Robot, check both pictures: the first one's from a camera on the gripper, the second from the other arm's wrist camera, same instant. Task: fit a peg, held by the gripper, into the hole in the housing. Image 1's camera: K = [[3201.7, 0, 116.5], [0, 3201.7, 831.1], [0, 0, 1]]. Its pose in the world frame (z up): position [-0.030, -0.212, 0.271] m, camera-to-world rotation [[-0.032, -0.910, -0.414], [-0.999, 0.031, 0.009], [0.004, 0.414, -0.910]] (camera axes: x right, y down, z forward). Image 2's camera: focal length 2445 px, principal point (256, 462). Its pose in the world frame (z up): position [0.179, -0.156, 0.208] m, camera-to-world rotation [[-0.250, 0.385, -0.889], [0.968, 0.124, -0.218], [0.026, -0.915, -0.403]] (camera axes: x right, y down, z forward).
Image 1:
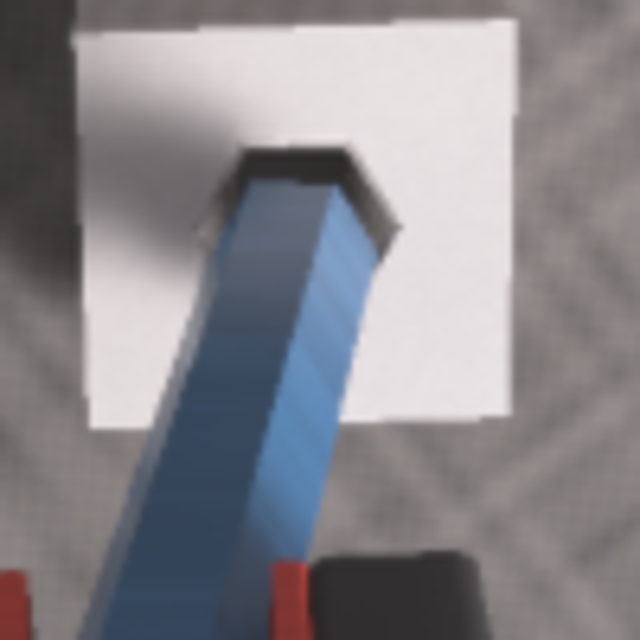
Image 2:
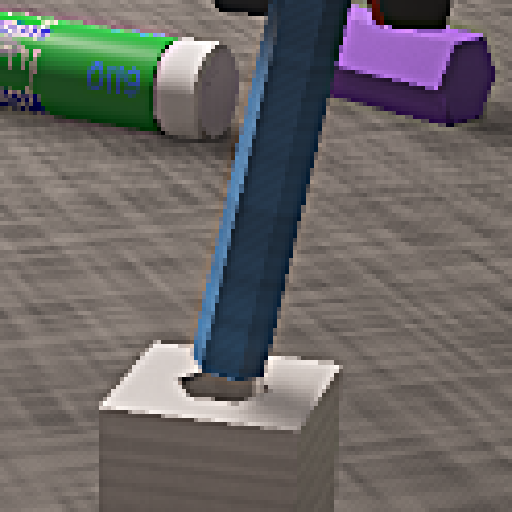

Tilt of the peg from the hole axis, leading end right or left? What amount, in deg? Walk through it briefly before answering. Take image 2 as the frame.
Leading end at (226, 368)
30 mm back along its center line: (284, 115)
If it were straight, that would be at (232, 114)
The difference has a component of 52.2 px right
At about 9.15 px/mm, that's 52.2 / 9.15 = 5.7 mm
Its tail end leans asin(5.7 / 30) = 11° that way, so its leading end points left
=> left, 11 degrees
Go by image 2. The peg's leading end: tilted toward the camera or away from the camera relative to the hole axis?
toward
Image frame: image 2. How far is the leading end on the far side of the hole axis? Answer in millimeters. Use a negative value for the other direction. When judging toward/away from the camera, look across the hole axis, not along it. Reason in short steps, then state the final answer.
Image 2: leading end at (226, 368), hole at (223, 385)
Image 1: leading end at (294, 250), hole at (296, 230)
Let g be the gap along the axis, d the offset away from image 2's camera, and s the offset to the right in image 2
s ≈ 0.4 mm
In image 2 it looks 1.9 mm out along the axis: 0.93 g + 0.37 d = 1.9
In image 1 it looks 1.0 mm out along the axis: 0.25 g + 0.97 d + 0.04 s = 1.0
Solving: g = 1.8 mm, d = 0.5 mm
=> 0.5
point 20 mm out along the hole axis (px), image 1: (320, 333)
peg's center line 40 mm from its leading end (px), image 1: (191, 606)
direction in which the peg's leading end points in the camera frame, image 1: [0.15, -0.53, 0.84]
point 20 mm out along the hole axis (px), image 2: (227, 218)
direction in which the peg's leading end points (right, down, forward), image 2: [-0.22, 0.92, 0.32]
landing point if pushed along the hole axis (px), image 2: (226, 383)
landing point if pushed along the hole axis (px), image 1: (293, 242)
